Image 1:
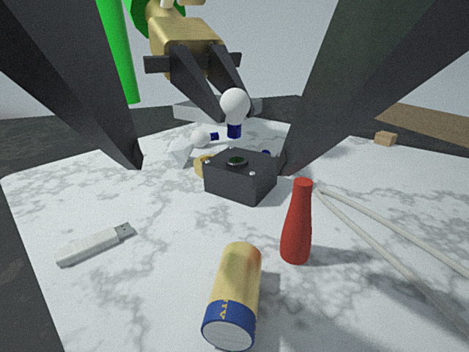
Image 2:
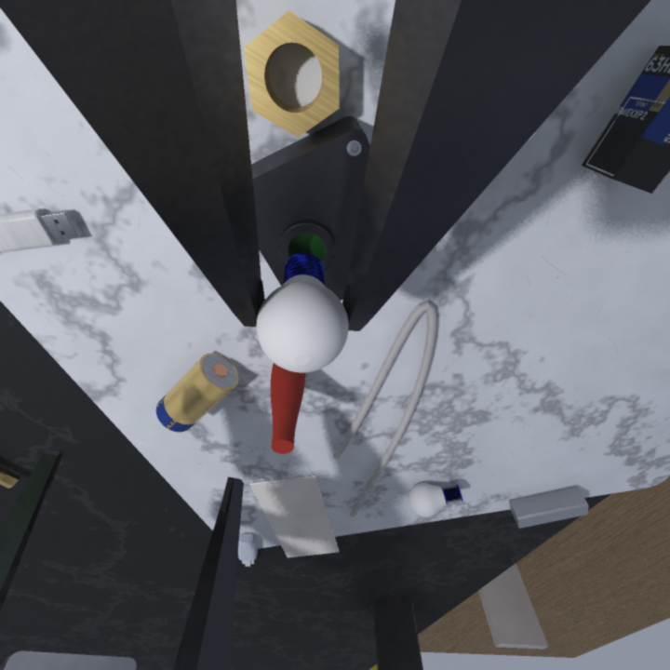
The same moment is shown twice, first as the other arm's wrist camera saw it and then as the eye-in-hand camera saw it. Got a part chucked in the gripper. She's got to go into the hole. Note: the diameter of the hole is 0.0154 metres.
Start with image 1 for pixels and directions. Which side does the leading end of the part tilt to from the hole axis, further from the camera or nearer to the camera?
further
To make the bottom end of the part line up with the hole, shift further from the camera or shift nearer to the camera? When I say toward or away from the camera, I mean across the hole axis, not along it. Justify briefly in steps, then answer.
Image 1: leading end at [233, 136], hole at [236, 159]
Image 2: leading end at [304, 268], hole at [307, 250]
Let g be the gap along the axis, d the offset away from image 1's camera, and s the offset to the right in image 1
s ≈ -2.4 mm
In image 1 it looks 21.9 mm out along the axis: 0.91 g + 0.41 d = 21.9
In image 2 it looks 6.2 mm out along the axis: 0.42 g - 0.79 d + 0.44 s = 6.2
Solving: g = 22.8 mm, d = 2.9 mm
Answer: nearer
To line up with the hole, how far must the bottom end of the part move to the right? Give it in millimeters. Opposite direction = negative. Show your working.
Leading end at [233, 136], hole at [236, 159]
Gap along the axis ≈ 22.7 mm
Pushed straight in, it lands at [234, 158]
Its miss has a component of 2.5 px to the left
Scale that way ≈ 1.01 px/mm
Offset = 2.5 / 1.01 = 2.5 mm
Answer: 2.5
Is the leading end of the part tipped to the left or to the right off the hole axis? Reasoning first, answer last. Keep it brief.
Leading end at [233, 136]
30 mm back along its center line: [235, 104]
If it were straight, that would be at [232, 103]
The difference has a component of 2.0 px to the right
At about 1.14 px/mm, that's 2.0 / 1.14 = 1.8 mm
Its back end leans asin(1.8 / 30) = 3° that way, so its leading end points to the left
Answer: left
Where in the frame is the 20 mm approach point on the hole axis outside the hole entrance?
[236, 140]
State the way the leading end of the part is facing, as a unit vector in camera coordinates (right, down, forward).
[-0.03, 0.84, 0.55]
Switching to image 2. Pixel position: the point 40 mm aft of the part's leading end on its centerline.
[302, 350]
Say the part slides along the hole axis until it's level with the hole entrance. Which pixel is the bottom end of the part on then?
[305, 242]
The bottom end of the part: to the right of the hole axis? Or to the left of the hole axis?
left
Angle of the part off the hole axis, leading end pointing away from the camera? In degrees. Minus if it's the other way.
-6
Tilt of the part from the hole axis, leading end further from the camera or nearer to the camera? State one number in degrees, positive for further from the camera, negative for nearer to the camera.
-6
